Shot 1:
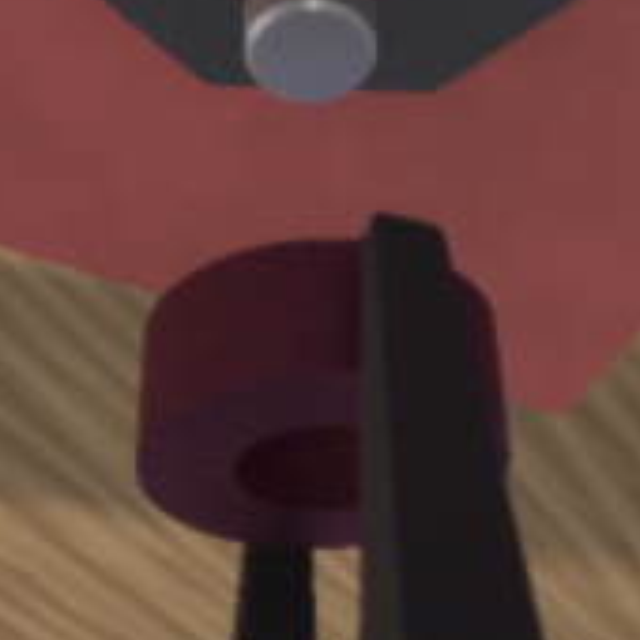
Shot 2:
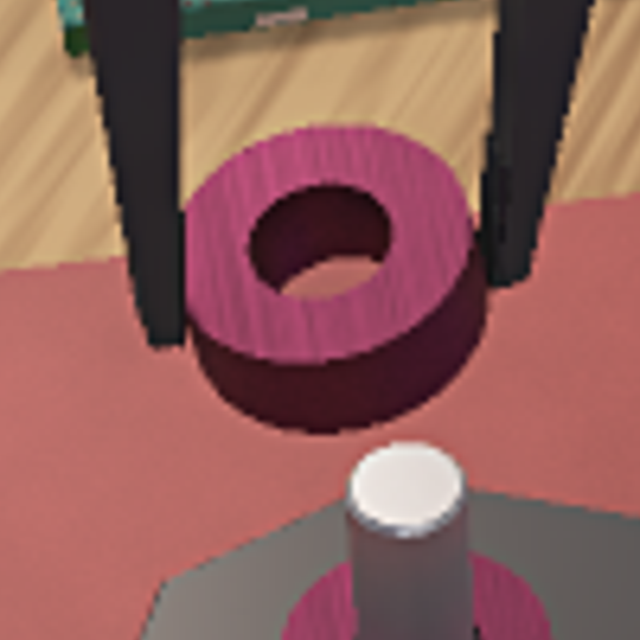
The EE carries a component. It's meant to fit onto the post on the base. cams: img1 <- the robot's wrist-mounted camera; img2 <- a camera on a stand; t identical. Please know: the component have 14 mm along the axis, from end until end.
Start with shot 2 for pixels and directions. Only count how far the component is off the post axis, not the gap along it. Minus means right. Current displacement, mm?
6.3 mm
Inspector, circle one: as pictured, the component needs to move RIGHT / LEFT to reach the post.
Right
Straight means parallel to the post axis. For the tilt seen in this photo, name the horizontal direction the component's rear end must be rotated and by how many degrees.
Right, 7°
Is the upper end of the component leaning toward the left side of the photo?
Yes
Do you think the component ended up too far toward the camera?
Yes
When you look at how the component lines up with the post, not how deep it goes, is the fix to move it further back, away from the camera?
Yes
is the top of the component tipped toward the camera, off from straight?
yes
